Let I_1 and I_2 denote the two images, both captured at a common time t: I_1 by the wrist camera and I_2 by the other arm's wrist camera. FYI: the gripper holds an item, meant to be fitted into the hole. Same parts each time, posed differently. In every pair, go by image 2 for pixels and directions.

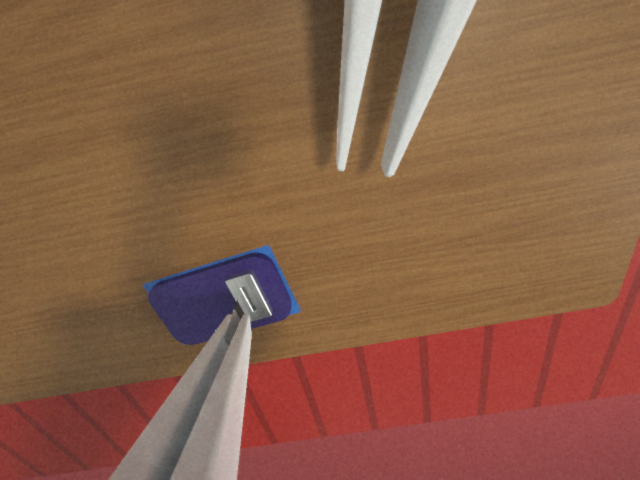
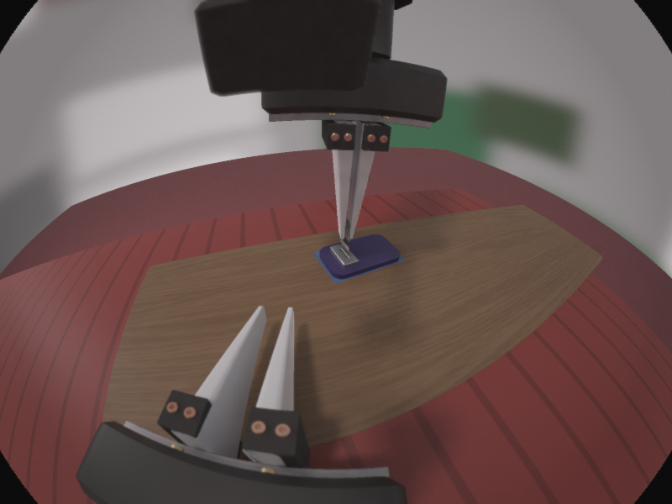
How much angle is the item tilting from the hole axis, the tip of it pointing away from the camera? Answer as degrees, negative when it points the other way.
1
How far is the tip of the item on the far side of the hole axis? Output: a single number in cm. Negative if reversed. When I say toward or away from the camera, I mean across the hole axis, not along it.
-0.06
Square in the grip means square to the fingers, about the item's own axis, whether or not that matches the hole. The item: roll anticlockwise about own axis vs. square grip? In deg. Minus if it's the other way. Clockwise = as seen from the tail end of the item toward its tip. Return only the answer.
19
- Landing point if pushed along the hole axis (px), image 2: [344, 253]
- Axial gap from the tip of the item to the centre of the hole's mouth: 0.82 cm

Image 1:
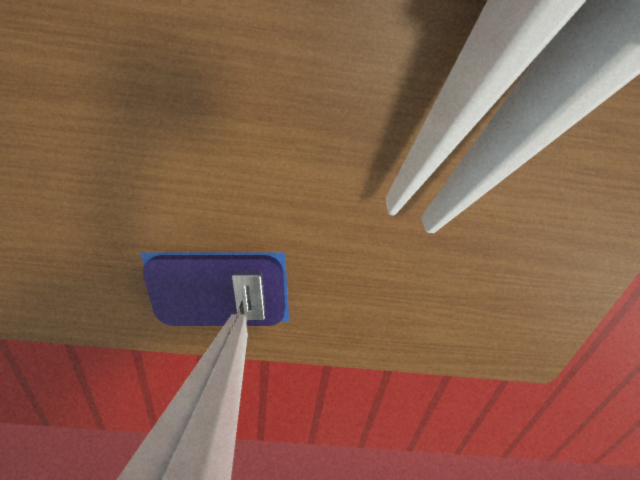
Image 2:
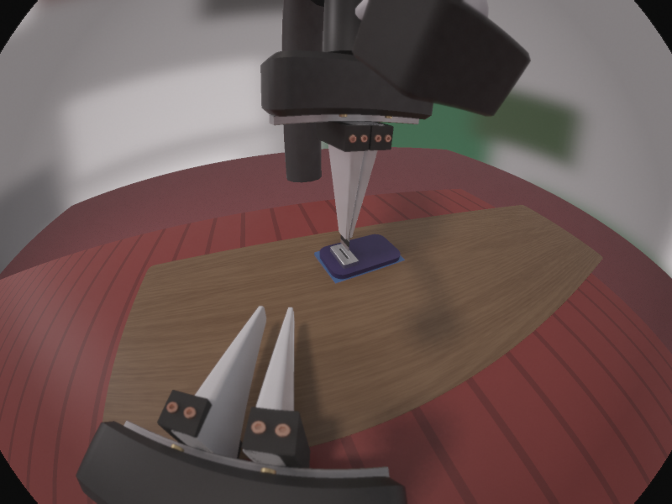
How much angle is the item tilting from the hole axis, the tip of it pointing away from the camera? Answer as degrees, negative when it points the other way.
0
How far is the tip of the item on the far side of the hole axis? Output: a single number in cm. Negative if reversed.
0.00
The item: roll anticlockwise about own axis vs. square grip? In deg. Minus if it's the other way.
0
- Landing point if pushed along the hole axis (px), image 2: [344, 253]
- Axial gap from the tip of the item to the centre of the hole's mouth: 0.78 cm

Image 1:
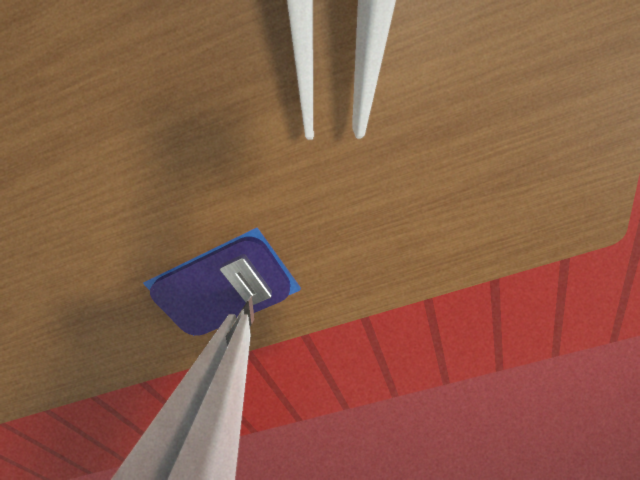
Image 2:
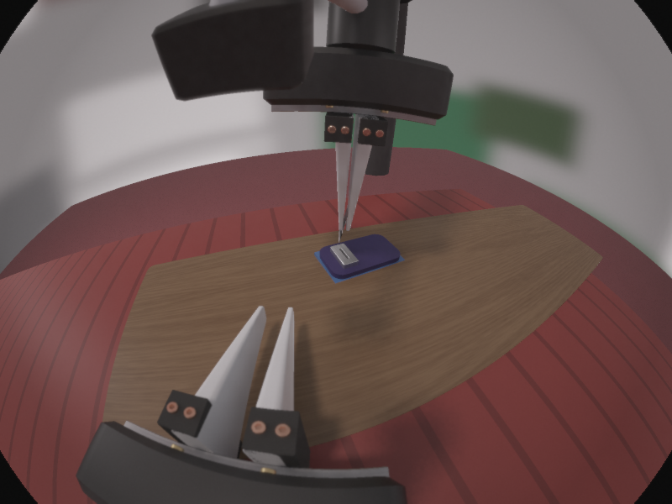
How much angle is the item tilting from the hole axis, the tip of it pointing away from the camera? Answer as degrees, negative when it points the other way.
1
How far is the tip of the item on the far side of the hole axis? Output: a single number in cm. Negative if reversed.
0.49
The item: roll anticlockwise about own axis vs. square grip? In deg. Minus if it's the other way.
0
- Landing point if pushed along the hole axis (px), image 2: [338, 249]
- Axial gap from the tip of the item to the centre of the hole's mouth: 1.36 cm

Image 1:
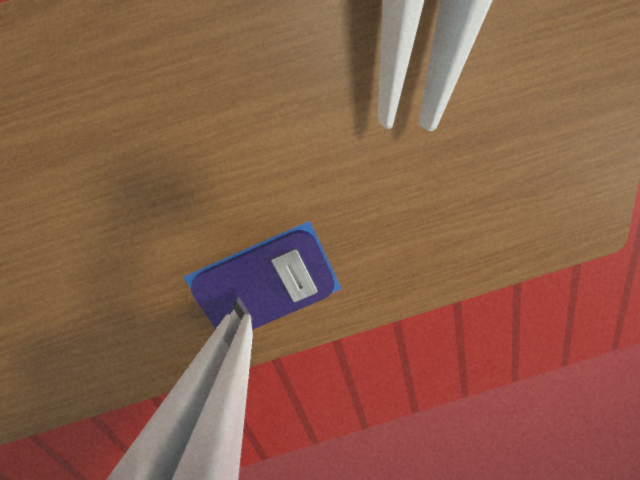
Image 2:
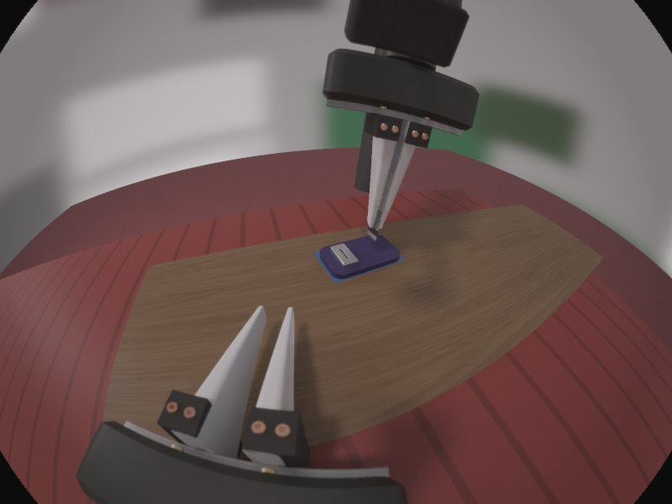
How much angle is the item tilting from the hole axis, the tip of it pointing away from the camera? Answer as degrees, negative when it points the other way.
-6
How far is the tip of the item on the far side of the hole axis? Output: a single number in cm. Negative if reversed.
1.50
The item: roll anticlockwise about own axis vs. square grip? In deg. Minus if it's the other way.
23
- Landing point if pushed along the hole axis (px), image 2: [370, 246]
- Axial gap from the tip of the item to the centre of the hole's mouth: 1.10 cm

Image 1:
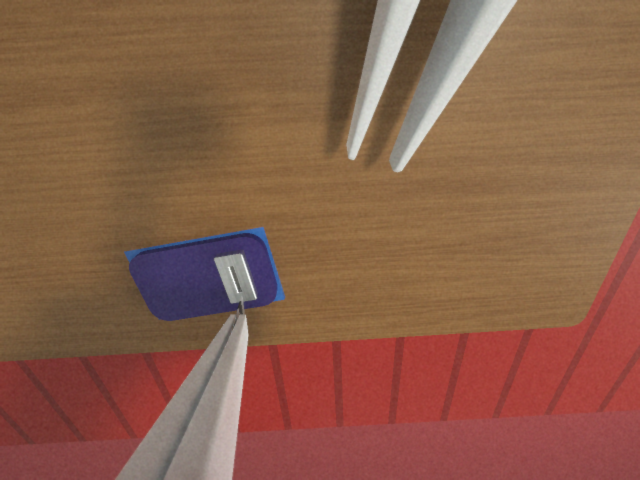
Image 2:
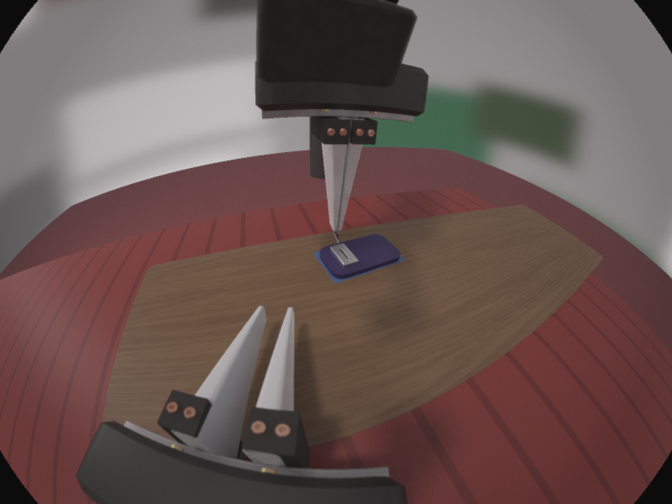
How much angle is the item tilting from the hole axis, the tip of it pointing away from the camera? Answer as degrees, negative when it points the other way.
1
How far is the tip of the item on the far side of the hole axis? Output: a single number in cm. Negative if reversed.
0.87
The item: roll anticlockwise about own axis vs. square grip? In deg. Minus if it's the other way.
0
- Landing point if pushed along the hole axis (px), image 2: [335, 247]
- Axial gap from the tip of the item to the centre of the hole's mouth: 0.97 cm
